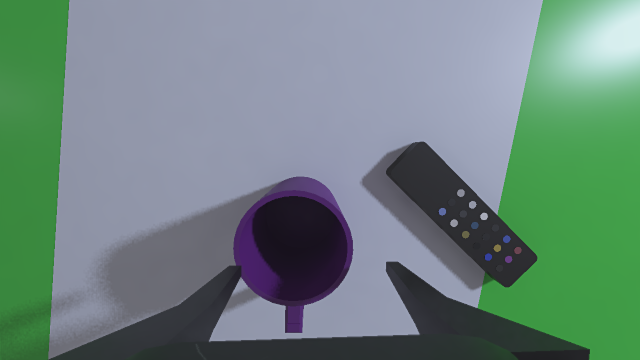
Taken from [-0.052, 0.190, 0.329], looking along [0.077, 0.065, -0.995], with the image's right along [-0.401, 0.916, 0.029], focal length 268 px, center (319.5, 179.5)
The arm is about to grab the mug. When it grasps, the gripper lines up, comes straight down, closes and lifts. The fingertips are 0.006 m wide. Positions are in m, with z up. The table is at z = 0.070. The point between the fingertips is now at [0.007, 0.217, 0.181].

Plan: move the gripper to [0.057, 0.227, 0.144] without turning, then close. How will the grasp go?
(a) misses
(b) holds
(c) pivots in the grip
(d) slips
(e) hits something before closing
b
